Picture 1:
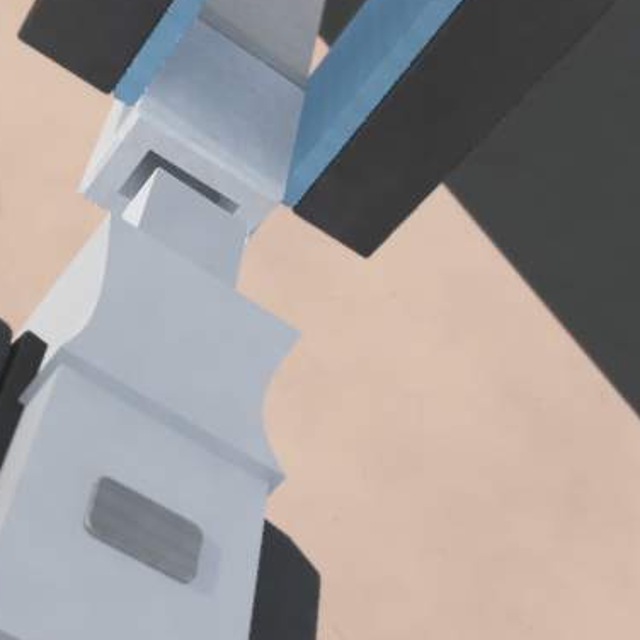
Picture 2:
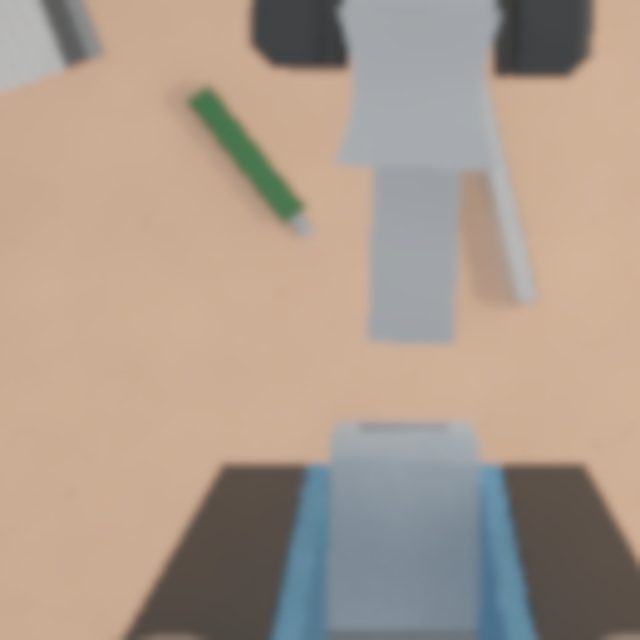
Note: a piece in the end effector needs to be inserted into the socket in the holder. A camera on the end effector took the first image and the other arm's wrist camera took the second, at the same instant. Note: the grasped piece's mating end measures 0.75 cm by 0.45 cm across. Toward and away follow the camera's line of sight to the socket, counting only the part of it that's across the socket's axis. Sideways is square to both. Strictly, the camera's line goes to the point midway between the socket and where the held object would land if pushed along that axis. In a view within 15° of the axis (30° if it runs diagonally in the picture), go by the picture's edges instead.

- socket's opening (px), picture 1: [178, 198]

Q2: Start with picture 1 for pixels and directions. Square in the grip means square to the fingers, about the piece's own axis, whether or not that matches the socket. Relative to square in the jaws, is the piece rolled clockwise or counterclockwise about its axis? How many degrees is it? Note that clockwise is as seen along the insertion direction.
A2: 9.2 degrees counterclockwise
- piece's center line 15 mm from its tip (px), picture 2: [416, 166]
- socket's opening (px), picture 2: [404, 426]
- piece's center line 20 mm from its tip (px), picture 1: [138, 390]

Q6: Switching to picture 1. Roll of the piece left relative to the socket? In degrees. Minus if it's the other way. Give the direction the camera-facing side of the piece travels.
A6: -1.2

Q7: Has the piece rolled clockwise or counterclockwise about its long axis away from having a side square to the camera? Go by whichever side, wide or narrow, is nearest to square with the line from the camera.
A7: clockwise
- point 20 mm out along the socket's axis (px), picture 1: [124, 374]
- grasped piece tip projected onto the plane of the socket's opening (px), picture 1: [205, 152]
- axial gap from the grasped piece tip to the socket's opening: 8 mm
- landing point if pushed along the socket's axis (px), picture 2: [411, 434]

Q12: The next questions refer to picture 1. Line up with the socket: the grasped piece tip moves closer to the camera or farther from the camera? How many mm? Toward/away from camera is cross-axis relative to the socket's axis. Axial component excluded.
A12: 5 mm farther
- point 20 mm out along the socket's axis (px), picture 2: [405, 201]
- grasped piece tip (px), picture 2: [411, 339]

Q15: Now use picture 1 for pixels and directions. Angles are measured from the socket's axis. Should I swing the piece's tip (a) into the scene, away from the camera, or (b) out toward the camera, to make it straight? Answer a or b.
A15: b
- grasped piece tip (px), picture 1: [186, 216]
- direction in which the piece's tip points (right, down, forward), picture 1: [0.00, -0.61, 0.79]
